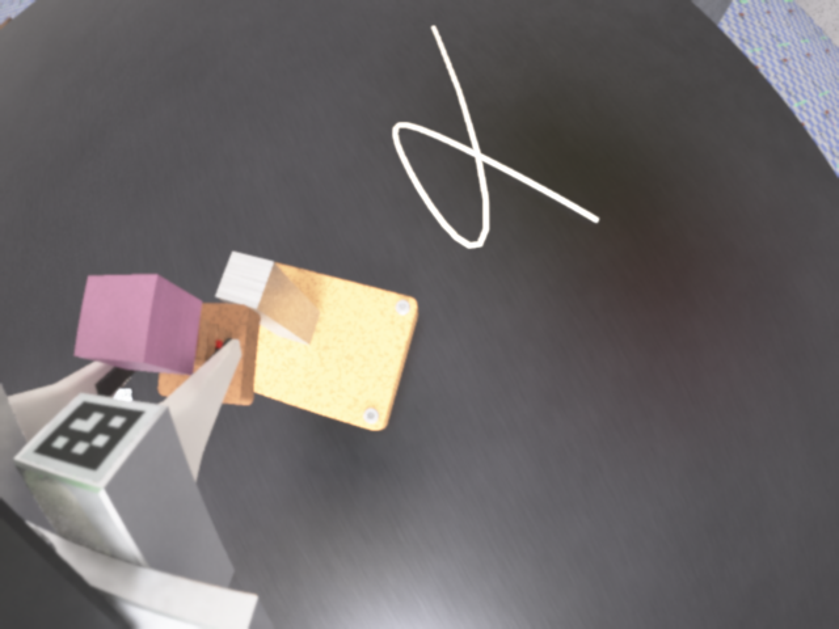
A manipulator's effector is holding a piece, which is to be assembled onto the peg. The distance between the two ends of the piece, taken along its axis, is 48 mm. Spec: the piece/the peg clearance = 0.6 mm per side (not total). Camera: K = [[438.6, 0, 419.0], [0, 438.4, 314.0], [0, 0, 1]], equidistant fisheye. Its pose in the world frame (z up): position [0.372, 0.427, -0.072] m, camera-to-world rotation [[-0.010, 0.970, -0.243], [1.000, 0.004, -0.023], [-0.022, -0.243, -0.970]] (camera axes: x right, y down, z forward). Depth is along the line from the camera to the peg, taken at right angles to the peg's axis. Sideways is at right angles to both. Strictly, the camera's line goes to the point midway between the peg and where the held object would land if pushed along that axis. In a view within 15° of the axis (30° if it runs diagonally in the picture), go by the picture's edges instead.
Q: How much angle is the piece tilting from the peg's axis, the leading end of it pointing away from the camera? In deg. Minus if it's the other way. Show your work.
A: Leading end at (216, 356)
30 mm back along its center line: (160, 335)
If it were straight, that would be at (160, 335)
The difference has a component of 0.3 px away from the camera
At about 3.35 px/mm, that's 0.3 / 3.35 = 0.1 mm
Its tail end leans asin(0.1 / 30) = 0° that way
Answer: 0
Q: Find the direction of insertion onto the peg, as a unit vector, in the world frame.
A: [0.00, 0.00, -1.00]
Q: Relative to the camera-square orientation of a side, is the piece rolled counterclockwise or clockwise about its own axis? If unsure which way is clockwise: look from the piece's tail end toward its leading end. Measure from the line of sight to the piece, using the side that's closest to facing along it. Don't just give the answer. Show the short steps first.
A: Across its leading end, its midline runs from (212, 401) to (221, 311)
Square to the camera, that would run from (203, 399) to (230, 313)
So it's rolled about 14° counterclockwise
Answer: Counterclockwise
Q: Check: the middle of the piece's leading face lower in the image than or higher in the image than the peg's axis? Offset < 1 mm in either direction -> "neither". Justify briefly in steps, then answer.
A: Leading end at (216, 356), peg at (244, 279)
Gap along the axis ≈ 0.2 mm
Pushed straight on, it lands at (216, 356)
Its miss has a component of 80.7 px down in the image
Scale that way ≈ 3.34 px/mm
Offset = 80.7 / 3.34 = 24.2 mm
Answer: Lower
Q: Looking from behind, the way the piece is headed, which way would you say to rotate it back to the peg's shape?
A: Clockwise.
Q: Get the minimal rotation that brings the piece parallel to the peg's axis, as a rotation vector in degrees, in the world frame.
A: [0, 0, 0]
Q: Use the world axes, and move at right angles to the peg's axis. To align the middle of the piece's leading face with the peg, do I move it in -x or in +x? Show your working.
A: Move down in the image ≈ -24.2 mm, along [0.90, -0.43, 0.00]
Move away from the camera ≈ 4.4 mm, along [-0.43, -0.90, 0.00]
x: -24.2 × 0.9 + 4.4 × -0.43 = -23.7 mm
Answer: -x
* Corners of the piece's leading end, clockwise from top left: (185, 310), (261, 312), (253, 405), (174, 397)
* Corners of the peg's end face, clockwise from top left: (232, 251), (273, 261), (256, 308), (215, 296)
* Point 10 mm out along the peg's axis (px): (230, 268)
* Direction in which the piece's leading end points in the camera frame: [0.02, 0.25, 0.97]
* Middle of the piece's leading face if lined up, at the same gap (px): (243, 279)
